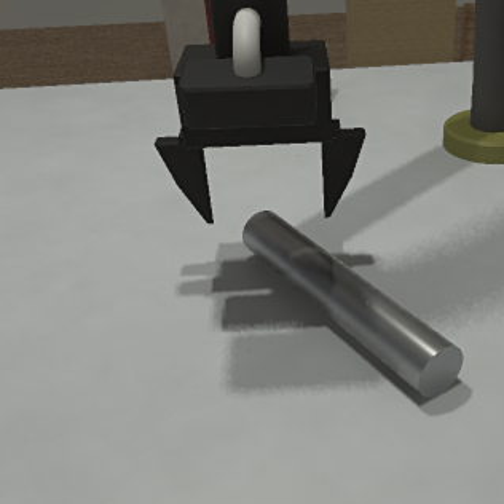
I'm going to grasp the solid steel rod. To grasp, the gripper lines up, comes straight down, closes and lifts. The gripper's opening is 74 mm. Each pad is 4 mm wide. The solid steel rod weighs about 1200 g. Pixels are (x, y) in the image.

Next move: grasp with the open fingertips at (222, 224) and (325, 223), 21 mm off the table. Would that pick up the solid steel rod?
No
